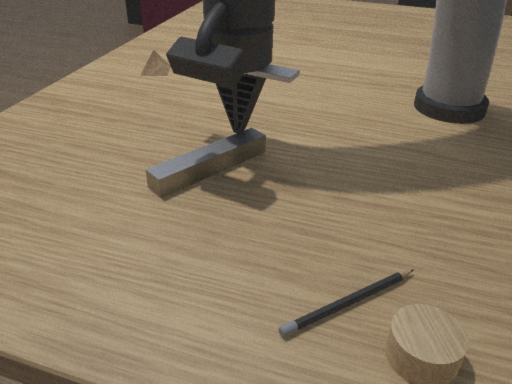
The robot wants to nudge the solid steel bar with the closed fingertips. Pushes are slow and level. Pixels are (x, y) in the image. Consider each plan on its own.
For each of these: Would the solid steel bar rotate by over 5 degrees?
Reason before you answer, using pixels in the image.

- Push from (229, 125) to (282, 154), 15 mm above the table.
Center of mass: (209, 160)
Looking along the push, its line passes 59 mm left of the center of mass.
Pushing on the left turns it clockwise.
Answer: Yes.

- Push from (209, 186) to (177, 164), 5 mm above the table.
Center of mass: (209, 160)
Looking along the push, its line passes 25 mm left of the center of mass.
Pushing on the left turns it clockwise.
Answer: Yes.

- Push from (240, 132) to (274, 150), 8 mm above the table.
Center of mass: (209, 160)
Looking along the push, its line passes 67 mm left of the center of mass.
Pushing on the left turns it clockwise.
Answer: Yes.

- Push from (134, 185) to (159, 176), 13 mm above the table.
Center of mass: (209, 160)
The line of the push goes through the center of mass.
That leaves almost no lever to turn it.
Answer: No.

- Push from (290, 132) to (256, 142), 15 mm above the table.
Center of mass: (209, 160)
The line of the push goes through the center of mass.
That leaves almost no lever to turn it.
Answer: No.

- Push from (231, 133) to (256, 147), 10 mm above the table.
Center of mass: (209, 160)
Looking along the push, its line passes 55 mm left of the center of mass.
Pushing on the left turns it clockwise.
Answer: Yes.
